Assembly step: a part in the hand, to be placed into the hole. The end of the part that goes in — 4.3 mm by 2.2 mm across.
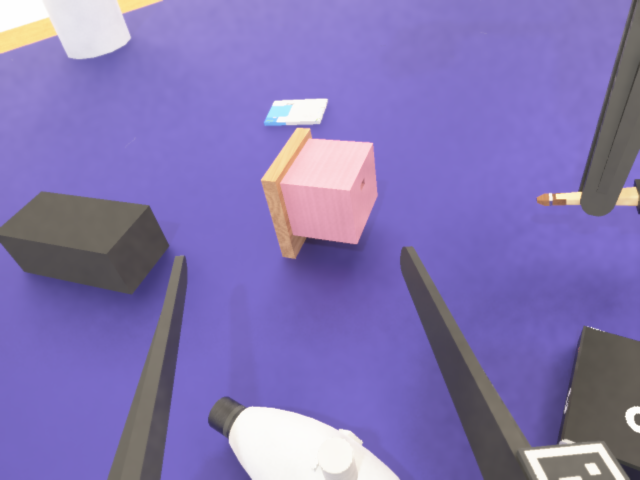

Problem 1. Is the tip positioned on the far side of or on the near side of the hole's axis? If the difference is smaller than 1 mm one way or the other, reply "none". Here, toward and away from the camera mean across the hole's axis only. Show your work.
Tip at x=536, y=200, hole at x=362, y=184
Gap along the axis ≈ 58.5 mm
Pushed straight in, it lands at x=372, y=184
Its miss has a component of 10.2 px to the far side
Scale that way ≈ 0.71 px/mm
Offset = 10.2 / 0.71 = 14.4 mm
=> far side
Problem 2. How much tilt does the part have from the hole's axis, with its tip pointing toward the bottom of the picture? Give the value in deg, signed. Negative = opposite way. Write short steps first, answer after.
Tip at x=536, y=200
20 mm back along its center line: x=603, y=197
If it were straight, that would be at x=602, y=206
The difference has a component of 9.0 px toward the top of the picture
At about 3.06 px/mm, that's 9.0 / 3.06 = 2.9 mm
Its back end leans asin(2.9 / 20) = 8° that way, so its tip points toward the bottom of the picture
=> 8
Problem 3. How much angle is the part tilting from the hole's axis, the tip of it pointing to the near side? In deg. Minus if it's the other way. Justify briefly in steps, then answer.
If it were straight, the part would be seen about 93° from end-on
It's seen about 91° from end-on
Its back end leans 93 - 91 = 2° to the near side, so its tip points to the far side
=> -2
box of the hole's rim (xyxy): [360, 177, 364, 191]
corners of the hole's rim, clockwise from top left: x=364, y=177, x=364, y=183, x=361, y=191, x=360, y=185
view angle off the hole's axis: 74°
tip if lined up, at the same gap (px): x=539, y=202
